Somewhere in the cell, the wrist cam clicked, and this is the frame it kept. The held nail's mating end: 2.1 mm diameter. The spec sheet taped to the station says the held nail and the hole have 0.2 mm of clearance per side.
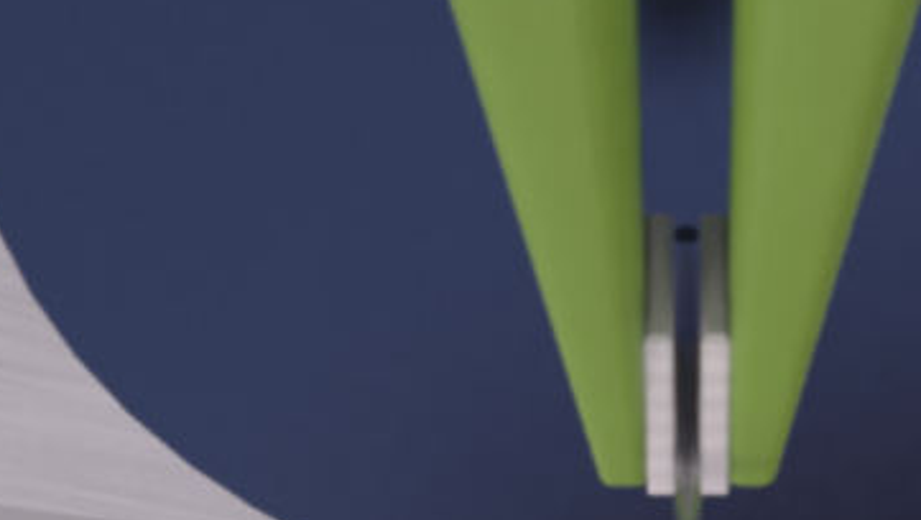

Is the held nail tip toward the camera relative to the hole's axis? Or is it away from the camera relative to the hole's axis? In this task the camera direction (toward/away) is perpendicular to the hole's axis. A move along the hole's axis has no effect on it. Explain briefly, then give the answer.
Tip at [686, 243], hole at [686, 234]
Gap along the axis ≈ 9.3 mm
Pushed straight in, it lands at [684, 167]
Its miss has a component of 67.6 px toward the camera
Scale that way ≈ 7.81 px/mm
Offset = 67.6 / 7.81 = 8.7 mm
So: toward

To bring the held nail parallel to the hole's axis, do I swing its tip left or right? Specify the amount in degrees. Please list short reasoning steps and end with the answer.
Tip at [686, 243]
20 mm back along its center line: [687, 422]
If it were straight, that would be at [691, 424]
The difference has a component of 3.8 px left
At about 12.45 px/mm, that's 3.8 / 12.45 = 0.3 mm
Its rear end leans asin(0.3 / 20) = 1° that way, so its tip points right
So: left, 1°

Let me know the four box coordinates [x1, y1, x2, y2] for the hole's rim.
[672, 225, 699, 243]

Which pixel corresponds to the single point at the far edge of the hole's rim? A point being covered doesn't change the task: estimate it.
[686, 243]

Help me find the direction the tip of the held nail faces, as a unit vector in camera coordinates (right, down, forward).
[0.00, -0.80, 0.60]

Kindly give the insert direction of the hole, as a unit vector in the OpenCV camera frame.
[-0.02, -0.81, 0.59]
